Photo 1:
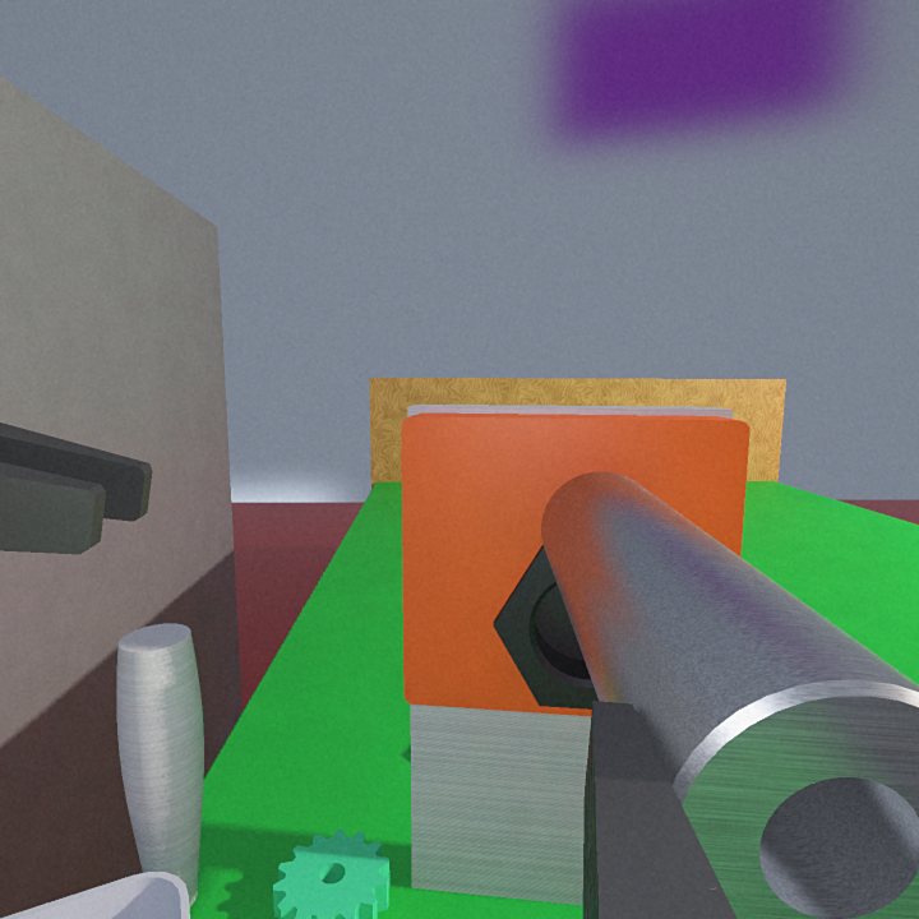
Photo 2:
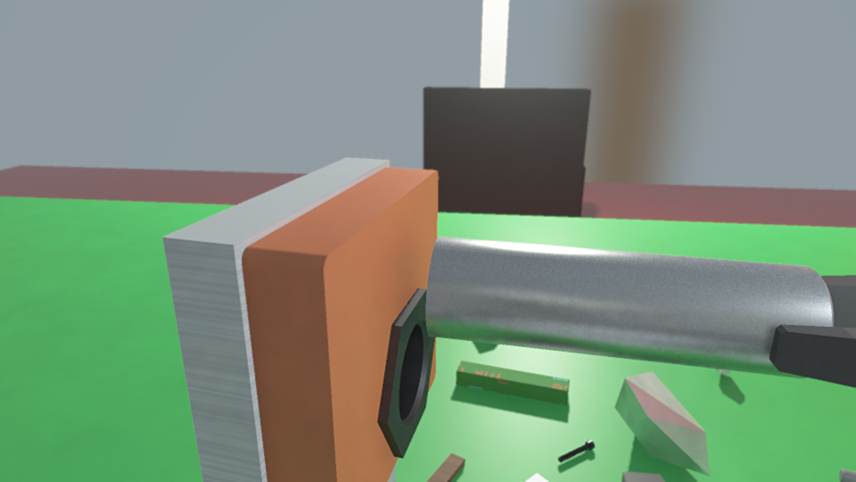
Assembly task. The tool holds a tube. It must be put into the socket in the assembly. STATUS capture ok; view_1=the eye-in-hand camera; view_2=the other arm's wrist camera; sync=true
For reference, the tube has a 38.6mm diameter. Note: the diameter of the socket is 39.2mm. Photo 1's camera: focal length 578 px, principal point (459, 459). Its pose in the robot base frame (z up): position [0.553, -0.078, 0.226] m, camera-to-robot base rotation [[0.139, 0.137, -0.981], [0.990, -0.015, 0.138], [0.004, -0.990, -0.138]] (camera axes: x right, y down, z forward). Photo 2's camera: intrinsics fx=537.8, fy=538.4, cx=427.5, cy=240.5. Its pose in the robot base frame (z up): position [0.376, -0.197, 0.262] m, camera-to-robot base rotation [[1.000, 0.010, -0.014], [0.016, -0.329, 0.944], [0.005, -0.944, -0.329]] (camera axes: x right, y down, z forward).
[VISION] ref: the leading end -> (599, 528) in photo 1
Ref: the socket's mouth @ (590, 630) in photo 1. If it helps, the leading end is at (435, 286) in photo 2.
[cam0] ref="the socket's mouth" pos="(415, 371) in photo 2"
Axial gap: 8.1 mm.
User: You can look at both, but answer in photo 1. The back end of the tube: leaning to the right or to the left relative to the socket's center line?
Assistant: Right
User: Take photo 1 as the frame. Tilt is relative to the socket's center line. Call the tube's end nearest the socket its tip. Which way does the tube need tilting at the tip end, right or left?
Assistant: Right
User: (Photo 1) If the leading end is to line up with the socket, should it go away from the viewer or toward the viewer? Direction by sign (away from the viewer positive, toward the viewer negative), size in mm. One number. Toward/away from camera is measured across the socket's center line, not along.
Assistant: 37
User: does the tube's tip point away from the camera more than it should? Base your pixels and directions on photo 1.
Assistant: no
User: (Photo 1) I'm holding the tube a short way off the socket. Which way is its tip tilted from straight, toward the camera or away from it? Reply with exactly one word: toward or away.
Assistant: toward
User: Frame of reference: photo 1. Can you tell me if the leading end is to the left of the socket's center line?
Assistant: No
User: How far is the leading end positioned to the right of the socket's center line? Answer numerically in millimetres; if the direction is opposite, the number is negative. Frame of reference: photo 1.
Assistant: 14
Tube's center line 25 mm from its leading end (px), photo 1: (617, 552)
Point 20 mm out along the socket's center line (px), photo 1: (597, 657)
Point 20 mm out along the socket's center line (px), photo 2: (462, 379)
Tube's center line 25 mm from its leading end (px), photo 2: (500, 292)
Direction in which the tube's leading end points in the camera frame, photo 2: [-0.98, -0.08, 0.17]
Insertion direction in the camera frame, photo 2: [-0.96, -0.09, 0.25]
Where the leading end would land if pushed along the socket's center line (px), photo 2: (415, 283)
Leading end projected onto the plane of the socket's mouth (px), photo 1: (596, 522)
